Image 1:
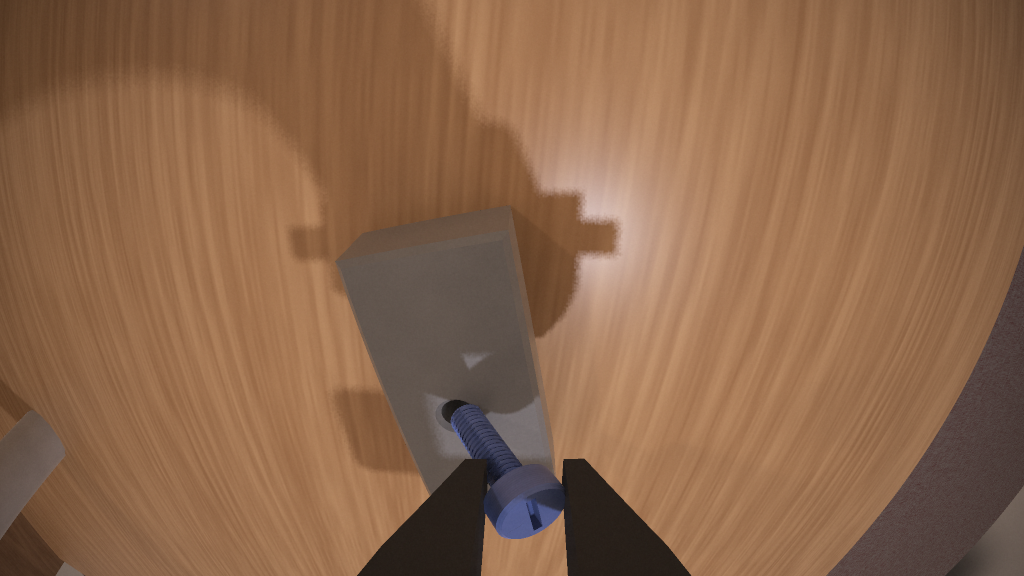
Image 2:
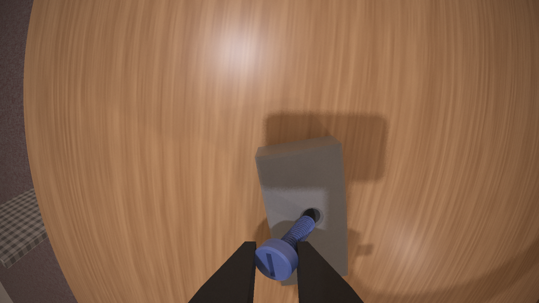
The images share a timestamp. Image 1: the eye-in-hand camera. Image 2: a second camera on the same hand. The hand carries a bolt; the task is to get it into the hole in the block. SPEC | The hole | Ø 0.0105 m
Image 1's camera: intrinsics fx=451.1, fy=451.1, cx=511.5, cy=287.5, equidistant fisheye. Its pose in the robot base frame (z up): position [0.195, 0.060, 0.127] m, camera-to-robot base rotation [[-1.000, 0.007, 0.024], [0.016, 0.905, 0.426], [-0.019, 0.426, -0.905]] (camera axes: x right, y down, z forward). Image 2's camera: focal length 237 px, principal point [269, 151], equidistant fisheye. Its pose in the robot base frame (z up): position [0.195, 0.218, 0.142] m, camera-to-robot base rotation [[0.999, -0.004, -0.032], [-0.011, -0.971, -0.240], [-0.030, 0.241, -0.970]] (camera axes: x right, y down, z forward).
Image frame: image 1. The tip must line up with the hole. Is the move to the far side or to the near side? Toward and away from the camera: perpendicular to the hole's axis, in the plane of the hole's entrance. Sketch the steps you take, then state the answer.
Image 1: tip at [465, 417], hole at [457, 416]
Image 2: tip at [307, 223], hole at [311, 217]
Let g be the gap along the axis, d the offset away from image 1's camera, and s the offset to the right in image 1
s ≈ 2.2 mm
In image 1 it looks -0.3 mm out along the axis: 0.67 g + 0.74 d - 0.01 s = -0.3
In image 2 it looks 2.2 mm out along the axis: 0.52 g - 0.76 d - 0.4 s = 2.2
Solving: g = 2.3 mm, d = -2.5 mm
Final answer: Far side
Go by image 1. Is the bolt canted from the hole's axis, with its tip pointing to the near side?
No
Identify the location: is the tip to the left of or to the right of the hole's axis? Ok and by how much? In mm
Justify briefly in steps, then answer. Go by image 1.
Tip at [465, 417], hole at [457, 416]
Gap along the axis ≈ 2.3 mm
Pushed straight in, it lands at [466, 411]
Its miss has a component of 7.5 px right
Scale that way ≈ 3.35 px/mm
Offset = 7.5 / 3.35 = 2.2 mm
Final answer: 2.2 mm right
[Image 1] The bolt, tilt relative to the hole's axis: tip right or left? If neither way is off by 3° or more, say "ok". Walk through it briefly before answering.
Tip at [465, 417]
30 mm back along its center line: [513, 486]
If it were straight, that would be at [453, 496]
The difference has a component of 57.8 px right
At about 4.1 px/mm, that's 57.8 / 4.1 = 14.1 mm
Its tail end leans asin(14.1 / 30) = 28° that way, so its tip points left
Final answer: Left
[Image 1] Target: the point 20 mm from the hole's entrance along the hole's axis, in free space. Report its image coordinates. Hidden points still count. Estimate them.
[449, 465]
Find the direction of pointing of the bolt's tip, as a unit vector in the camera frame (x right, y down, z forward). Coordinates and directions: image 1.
[-0.46, -0.36, 0.81]
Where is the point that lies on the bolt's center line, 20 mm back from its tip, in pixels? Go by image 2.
[291, 241]
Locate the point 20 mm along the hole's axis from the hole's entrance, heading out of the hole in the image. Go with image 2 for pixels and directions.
[316, 237]
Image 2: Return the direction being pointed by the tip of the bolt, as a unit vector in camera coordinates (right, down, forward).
[0.51, -0.22, 0.83]
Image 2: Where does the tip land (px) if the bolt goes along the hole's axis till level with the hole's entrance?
[306, 220]
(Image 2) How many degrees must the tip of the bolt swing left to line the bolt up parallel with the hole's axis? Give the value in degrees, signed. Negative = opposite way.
28
